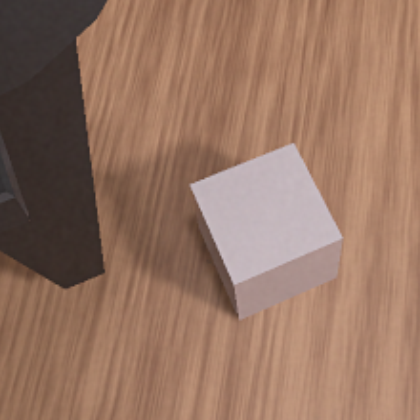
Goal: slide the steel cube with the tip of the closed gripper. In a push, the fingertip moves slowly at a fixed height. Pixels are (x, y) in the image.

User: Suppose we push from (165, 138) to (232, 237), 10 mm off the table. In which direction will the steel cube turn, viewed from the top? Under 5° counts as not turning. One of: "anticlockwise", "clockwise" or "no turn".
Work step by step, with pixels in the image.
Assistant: In the image, it goes mostly down.
The center of mass is at (266, 232).
The push's line passes left of the center of mass.
Pushing down, left of the center of mass, turns it counterclockwise.
Answer: anticlockwise
